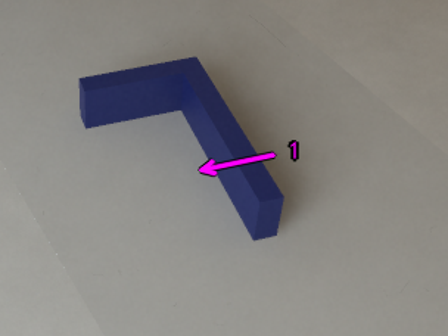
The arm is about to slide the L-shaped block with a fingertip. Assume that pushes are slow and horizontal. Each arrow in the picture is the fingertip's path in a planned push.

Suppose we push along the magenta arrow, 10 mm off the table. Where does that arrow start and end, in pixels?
From (273, 155) to (202, 169)

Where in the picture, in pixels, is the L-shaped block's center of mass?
(190, 125)

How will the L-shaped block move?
It slides, and turns clockwise by about 20° (seen from above).
